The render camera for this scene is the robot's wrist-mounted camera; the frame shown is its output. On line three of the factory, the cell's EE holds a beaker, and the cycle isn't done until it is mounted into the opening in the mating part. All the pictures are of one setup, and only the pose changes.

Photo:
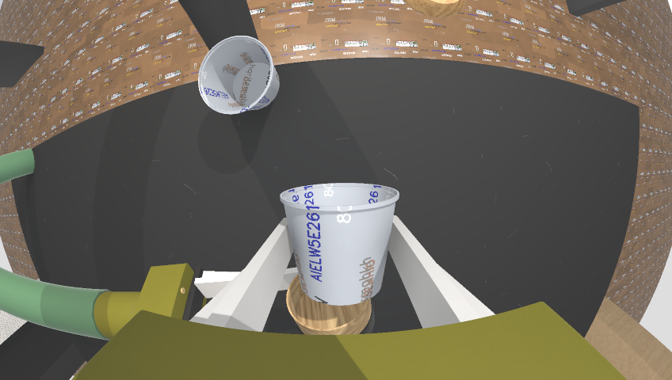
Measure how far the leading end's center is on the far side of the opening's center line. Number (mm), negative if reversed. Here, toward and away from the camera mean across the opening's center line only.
-3
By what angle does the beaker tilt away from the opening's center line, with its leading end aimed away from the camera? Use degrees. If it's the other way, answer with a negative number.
-22.4
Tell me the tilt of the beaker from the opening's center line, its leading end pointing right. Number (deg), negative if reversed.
-12.0

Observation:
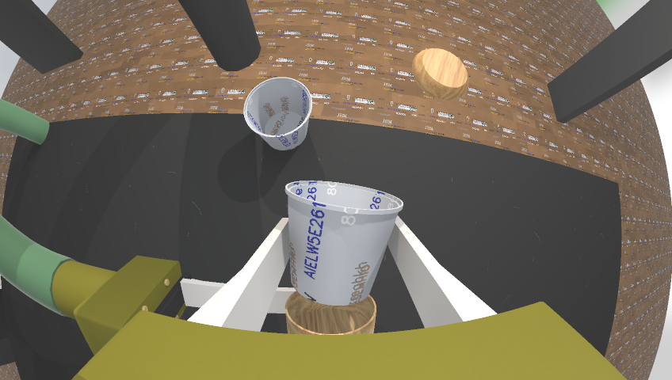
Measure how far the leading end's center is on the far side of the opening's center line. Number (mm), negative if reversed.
8
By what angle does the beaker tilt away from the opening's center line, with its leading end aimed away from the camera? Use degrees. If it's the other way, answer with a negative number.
0.4
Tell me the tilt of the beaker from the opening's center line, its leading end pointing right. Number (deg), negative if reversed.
-6.7

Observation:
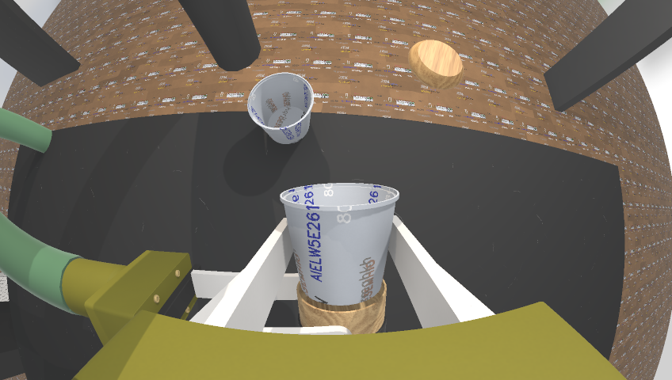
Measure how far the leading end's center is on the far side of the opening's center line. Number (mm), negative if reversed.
0
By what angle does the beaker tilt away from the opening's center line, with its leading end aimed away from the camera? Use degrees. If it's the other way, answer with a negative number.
0.0
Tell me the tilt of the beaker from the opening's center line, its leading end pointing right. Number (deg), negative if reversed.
0.0

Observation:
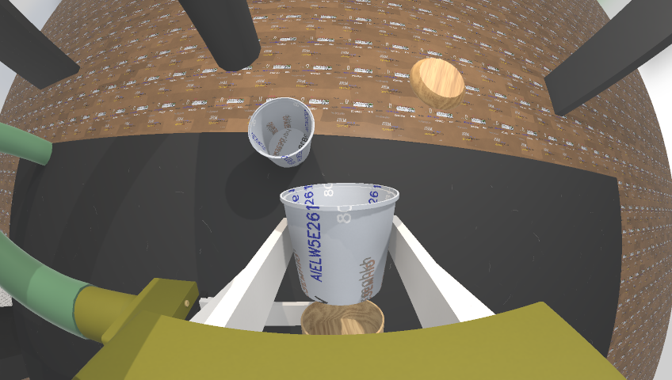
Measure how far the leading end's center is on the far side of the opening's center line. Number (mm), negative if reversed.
0
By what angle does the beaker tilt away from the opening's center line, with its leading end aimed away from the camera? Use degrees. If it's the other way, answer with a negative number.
0.0
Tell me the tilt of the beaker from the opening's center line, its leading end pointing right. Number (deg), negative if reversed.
0.0
